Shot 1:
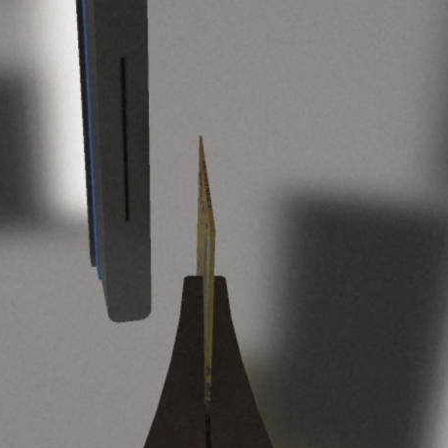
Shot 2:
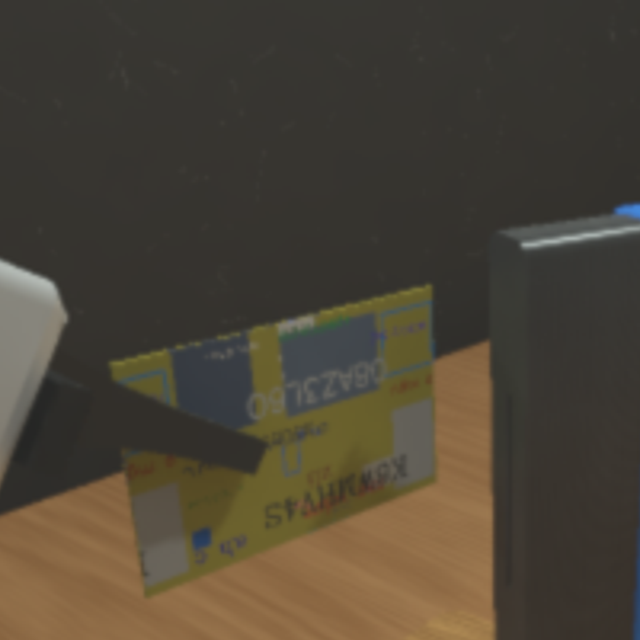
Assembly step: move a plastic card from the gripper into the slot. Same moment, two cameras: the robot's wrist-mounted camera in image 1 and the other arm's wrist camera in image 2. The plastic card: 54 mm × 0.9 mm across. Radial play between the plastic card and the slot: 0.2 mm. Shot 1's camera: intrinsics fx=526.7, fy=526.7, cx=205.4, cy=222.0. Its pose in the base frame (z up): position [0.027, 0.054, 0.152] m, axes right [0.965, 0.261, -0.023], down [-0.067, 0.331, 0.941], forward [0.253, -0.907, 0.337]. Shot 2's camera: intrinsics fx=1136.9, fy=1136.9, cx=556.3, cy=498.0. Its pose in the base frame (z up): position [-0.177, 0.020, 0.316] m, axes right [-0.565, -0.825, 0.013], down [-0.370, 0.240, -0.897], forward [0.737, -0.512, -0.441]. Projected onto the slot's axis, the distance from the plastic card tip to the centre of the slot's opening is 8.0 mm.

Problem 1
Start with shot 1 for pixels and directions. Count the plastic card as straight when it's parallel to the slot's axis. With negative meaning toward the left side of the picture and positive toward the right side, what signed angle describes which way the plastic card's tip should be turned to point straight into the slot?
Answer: -13.1°
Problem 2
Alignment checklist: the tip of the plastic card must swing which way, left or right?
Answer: left
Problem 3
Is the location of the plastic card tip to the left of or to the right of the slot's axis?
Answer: Right
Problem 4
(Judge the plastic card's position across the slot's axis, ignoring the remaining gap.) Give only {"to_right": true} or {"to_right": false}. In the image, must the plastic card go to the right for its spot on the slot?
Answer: {"to_right": false}
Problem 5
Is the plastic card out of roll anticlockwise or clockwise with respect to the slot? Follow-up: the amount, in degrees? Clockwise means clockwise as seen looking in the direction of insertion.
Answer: 0.0°
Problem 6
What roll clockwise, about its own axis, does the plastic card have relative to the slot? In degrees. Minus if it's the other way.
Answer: 0.0
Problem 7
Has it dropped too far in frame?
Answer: Yes
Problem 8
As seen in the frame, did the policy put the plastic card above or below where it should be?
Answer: Below
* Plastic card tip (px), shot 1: [198, 213]
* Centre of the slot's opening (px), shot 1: [125, 143]
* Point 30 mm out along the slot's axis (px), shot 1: [138, 164]
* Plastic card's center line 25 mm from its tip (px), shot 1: [200, 241]
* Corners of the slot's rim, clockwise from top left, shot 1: [121, 61], [125, 61], [129, 217], [125, 218]
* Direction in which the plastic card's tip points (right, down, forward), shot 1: [-0.04, -0.35, 0.94]
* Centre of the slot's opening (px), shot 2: [508, 494]
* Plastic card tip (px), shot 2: [433, 387]
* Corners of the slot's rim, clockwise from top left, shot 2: [506, 399], [508, 401], [509, 583], [507, 581]
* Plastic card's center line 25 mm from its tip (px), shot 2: [357, 412]
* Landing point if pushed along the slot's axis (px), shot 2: [460, 382]
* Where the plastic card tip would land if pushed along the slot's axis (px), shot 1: [193, 206]
